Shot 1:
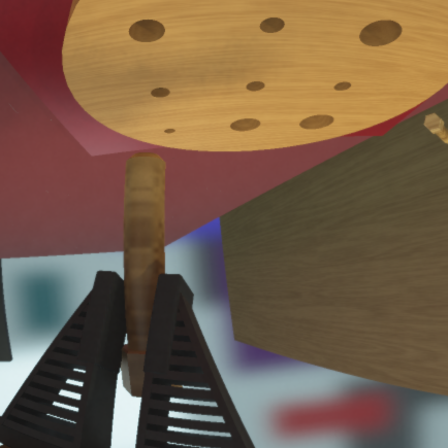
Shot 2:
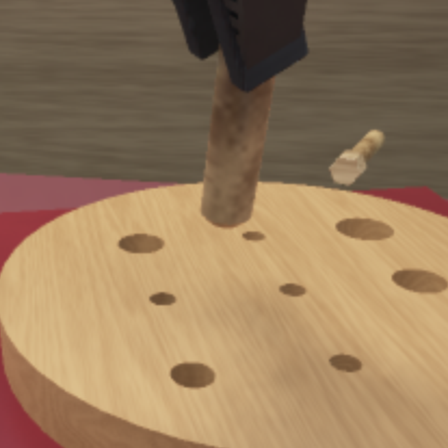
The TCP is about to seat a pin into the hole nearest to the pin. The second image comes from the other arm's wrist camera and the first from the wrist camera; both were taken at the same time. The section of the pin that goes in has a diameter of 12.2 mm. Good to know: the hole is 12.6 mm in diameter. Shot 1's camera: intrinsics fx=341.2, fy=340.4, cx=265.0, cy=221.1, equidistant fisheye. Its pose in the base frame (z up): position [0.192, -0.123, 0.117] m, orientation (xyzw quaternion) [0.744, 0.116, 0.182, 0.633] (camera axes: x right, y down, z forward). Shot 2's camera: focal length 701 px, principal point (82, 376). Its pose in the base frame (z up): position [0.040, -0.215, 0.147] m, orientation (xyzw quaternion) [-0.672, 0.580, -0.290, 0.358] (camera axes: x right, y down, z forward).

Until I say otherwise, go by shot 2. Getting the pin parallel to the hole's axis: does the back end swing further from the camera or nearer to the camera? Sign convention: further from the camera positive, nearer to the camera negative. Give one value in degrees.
+4

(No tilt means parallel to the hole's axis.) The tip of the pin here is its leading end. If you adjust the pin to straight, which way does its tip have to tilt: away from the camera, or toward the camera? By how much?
Toward the camera, 4 degrees

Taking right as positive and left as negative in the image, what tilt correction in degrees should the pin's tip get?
2°

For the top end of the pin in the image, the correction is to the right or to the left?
left

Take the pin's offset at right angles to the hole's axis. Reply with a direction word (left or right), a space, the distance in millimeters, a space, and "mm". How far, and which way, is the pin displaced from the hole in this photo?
right 4.7 mm

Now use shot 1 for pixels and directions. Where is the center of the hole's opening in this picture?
(146, 31)

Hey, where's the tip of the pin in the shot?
(145, 156)

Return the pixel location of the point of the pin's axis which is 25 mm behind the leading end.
(144, 239)

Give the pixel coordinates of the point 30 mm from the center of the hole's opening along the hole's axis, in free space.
(144, 105)

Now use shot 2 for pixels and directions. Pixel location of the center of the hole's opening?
(192, 374)

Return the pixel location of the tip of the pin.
(224, 220)

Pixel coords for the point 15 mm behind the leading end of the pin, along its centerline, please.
(233, 159)

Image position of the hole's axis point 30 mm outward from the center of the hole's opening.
(200, 277)

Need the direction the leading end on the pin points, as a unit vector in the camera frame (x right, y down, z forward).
[0.00, 0.77, 0.64]

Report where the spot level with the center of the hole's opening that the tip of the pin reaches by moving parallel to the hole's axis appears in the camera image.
(210, 374)

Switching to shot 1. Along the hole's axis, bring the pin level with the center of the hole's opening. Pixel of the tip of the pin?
(147, 39)

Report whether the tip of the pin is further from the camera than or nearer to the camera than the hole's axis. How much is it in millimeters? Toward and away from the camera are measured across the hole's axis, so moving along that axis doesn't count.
4.7 mm further

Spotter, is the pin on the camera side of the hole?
No
